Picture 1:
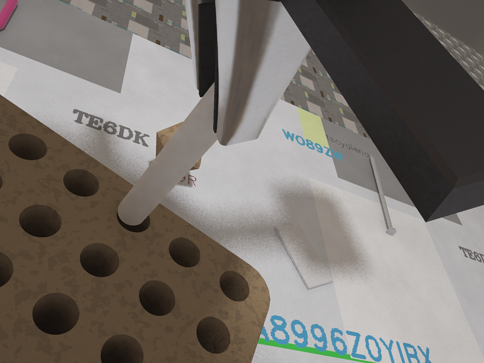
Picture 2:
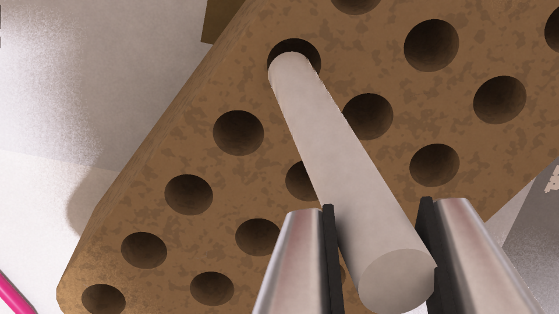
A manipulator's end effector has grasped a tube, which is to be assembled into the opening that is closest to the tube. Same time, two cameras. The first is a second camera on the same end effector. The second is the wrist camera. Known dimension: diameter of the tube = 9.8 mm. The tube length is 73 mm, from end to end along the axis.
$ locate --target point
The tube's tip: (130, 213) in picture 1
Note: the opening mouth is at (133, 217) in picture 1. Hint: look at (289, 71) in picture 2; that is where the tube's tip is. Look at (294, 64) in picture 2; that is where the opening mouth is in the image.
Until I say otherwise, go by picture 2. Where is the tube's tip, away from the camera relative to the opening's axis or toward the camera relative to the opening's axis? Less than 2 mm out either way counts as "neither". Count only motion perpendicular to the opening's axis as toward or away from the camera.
neither
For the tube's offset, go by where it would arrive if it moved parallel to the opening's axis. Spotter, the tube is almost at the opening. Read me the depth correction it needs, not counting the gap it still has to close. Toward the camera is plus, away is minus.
+1 mm
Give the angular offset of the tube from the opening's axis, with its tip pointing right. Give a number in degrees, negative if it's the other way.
-9.4
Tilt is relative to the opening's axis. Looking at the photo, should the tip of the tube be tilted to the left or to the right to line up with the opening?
To the right.
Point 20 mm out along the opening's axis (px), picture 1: (155, 181)
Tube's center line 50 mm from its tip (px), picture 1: (199, 131)
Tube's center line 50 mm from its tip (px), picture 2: (348, 185)
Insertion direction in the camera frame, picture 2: [0.00, -0.48, 0.88]
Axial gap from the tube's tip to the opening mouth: 1 mm
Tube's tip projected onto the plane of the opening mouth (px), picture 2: (289, 70)
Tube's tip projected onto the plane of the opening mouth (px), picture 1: (129, 215)
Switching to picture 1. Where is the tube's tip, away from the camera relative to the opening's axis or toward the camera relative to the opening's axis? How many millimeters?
0 mm
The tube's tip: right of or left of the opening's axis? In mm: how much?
Left, 2 mm
